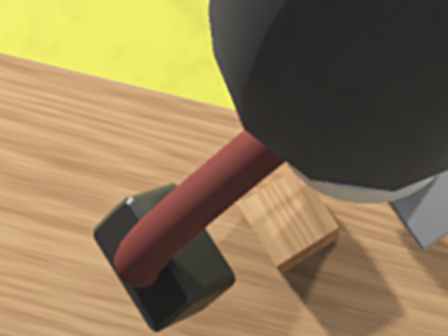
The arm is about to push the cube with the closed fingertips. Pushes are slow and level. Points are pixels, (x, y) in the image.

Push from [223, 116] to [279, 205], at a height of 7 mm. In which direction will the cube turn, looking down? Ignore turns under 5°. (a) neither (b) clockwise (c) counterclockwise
a

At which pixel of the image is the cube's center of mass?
[289, 221]
